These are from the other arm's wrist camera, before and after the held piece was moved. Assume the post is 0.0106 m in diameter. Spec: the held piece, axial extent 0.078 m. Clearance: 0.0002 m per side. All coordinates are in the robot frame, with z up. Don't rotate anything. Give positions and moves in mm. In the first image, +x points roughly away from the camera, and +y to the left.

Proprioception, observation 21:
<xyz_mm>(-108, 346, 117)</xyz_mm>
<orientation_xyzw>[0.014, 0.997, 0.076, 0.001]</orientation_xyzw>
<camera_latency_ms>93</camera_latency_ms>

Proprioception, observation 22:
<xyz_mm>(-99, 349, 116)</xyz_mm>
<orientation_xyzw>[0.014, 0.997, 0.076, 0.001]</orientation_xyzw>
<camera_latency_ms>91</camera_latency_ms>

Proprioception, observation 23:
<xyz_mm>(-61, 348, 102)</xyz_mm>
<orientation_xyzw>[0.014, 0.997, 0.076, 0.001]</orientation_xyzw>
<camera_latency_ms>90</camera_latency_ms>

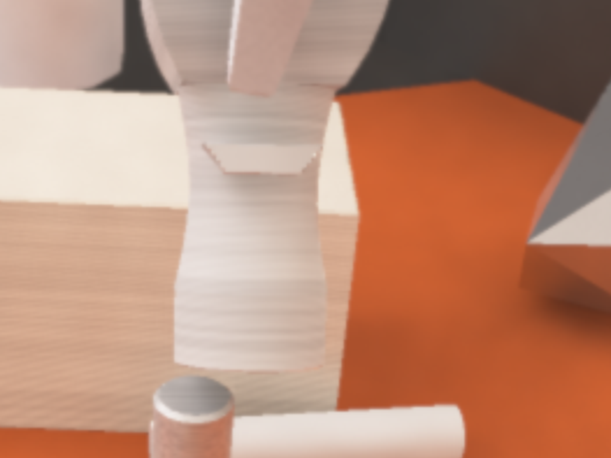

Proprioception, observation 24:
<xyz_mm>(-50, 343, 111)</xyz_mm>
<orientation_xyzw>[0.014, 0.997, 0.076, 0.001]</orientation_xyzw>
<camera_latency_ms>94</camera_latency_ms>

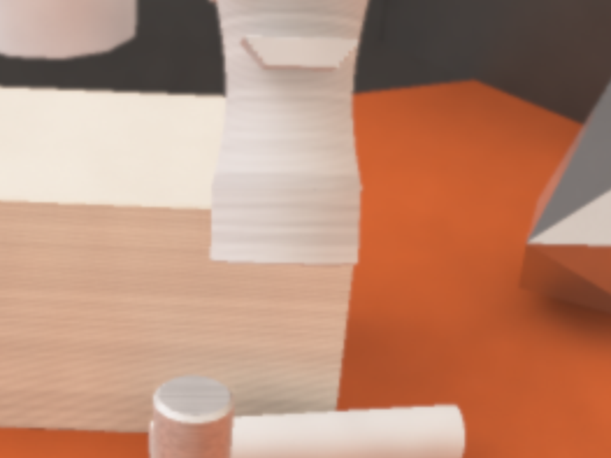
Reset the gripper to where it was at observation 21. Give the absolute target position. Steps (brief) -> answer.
Now at (-50, 343, 111)
Move by (-58, 3, 6)
x: -50 - 58 = -108
y: 343 + 3 = 346
z: 111 + 6 = 117
Answer: (-108, 346, 117)
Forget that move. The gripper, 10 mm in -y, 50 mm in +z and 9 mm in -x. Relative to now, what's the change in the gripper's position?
(-9, -10, 50)
